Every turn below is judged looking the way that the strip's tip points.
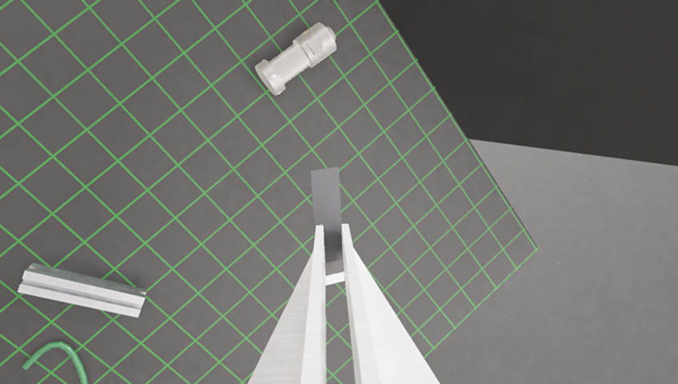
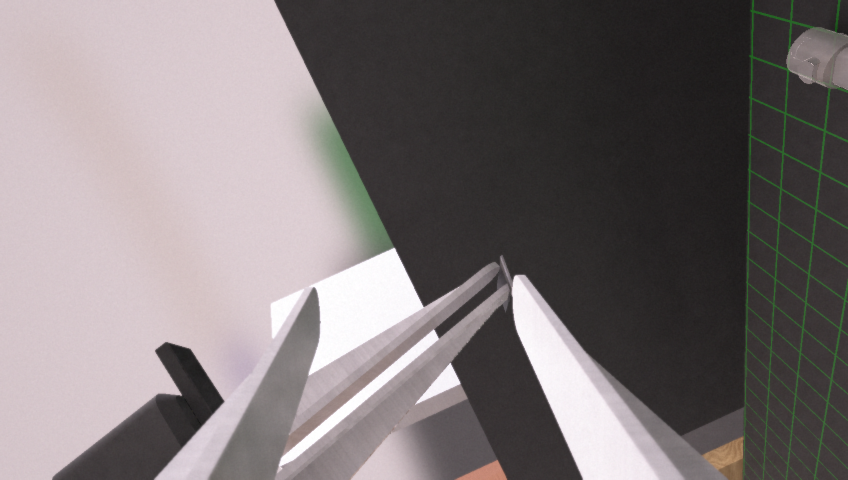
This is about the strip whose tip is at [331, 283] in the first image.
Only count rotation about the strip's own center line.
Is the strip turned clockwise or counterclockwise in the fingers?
Counterclockwise

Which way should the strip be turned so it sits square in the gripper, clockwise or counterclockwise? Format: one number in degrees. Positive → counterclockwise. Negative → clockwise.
-22
